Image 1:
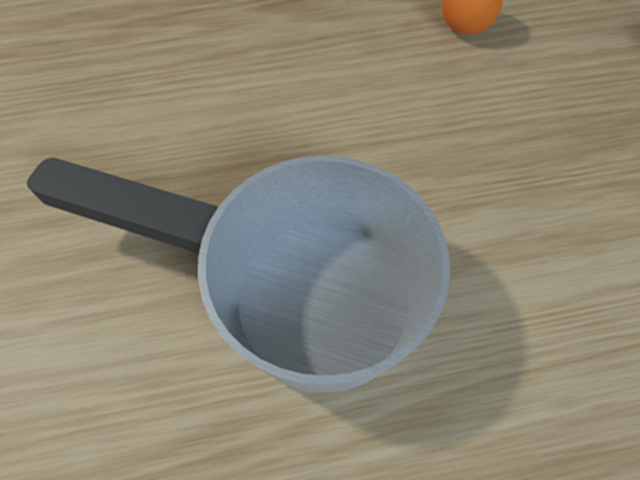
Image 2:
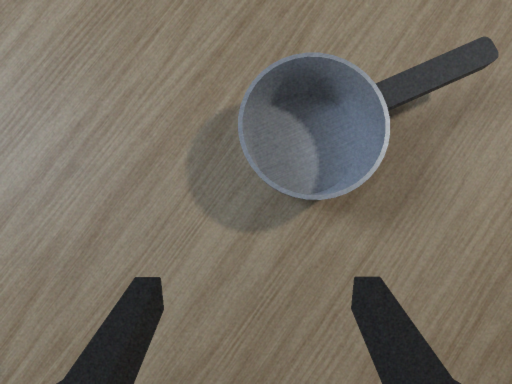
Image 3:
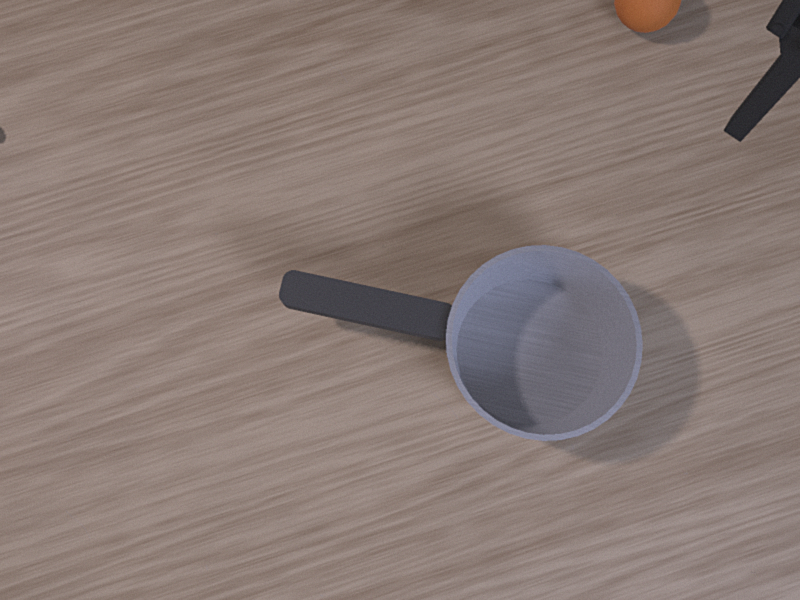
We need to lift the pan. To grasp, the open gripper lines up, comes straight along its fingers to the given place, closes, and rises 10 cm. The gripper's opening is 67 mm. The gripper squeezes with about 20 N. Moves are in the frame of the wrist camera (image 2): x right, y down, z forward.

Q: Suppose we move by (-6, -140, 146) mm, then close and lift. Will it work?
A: No
